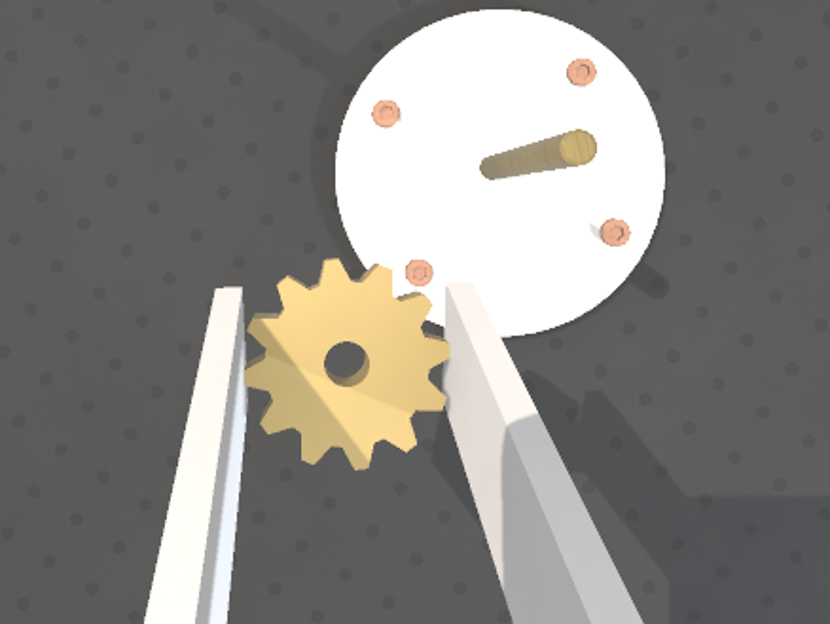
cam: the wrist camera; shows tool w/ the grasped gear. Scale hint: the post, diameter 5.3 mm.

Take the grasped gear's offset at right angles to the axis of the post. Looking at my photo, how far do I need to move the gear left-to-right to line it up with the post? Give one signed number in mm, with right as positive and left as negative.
+33.3 mm

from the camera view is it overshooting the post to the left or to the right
to the left

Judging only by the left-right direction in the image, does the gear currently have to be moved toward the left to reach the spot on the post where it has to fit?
No

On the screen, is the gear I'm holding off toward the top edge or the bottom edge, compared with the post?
bottom
